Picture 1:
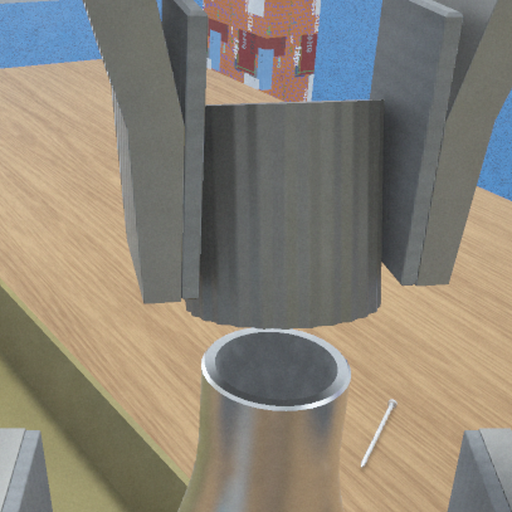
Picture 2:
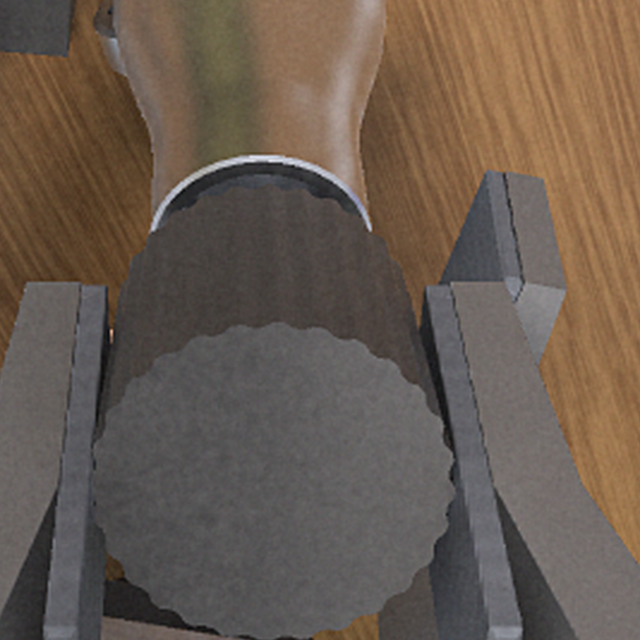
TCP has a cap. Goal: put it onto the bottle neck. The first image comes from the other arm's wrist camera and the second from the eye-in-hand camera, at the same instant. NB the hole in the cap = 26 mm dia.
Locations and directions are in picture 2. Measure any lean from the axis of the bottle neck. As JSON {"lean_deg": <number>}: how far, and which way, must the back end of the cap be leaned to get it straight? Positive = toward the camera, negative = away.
{"lean_deg": -16}
